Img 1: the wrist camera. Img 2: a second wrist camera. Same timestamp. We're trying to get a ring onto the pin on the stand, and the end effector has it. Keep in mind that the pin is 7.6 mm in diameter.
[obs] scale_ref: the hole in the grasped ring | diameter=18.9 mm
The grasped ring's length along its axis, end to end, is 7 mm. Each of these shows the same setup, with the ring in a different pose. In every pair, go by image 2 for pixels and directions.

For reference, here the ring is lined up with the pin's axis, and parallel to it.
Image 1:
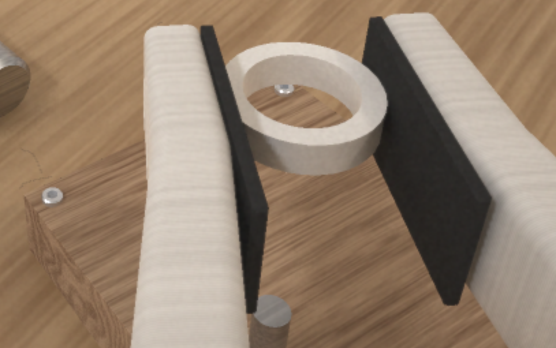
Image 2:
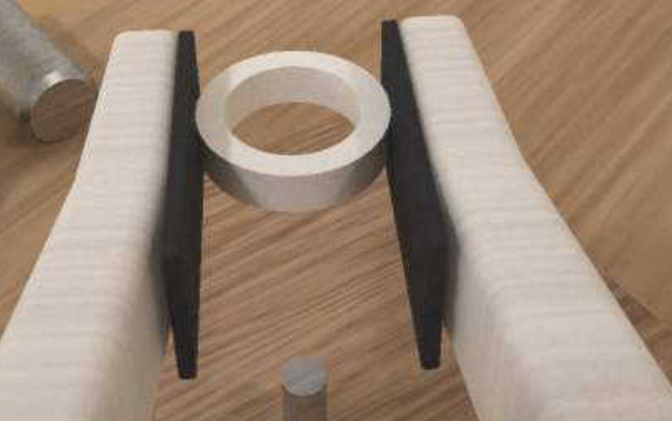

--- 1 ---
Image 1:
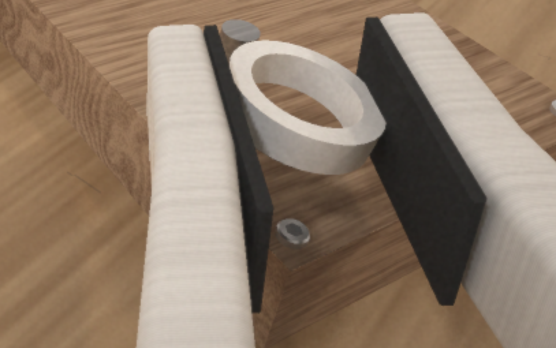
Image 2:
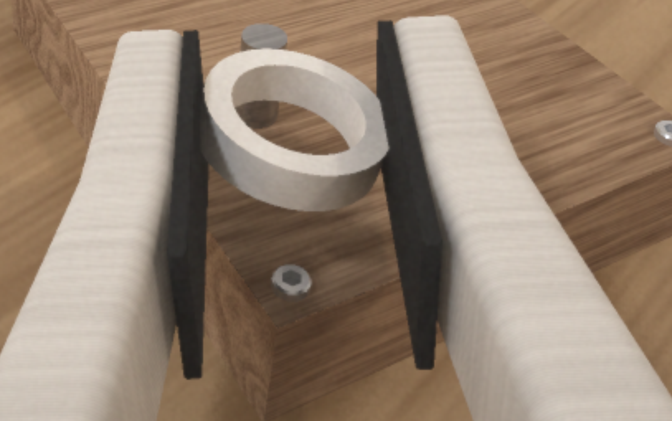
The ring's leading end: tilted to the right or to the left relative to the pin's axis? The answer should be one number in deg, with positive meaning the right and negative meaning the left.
-9
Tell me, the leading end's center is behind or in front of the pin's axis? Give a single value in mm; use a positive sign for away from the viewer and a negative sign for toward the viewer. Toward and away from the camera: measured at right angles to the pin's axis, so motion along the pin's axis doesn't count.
-29
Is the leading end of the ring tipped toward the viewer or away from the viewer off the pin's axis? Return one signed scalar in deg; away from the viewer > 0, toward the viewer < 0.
-2
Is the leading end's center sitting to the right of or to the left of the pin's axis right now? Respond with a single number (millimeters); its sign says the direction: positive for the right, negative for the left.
+5
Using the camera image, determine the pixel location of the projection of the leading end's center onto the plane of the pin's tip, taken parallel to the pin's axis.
[284, 155]
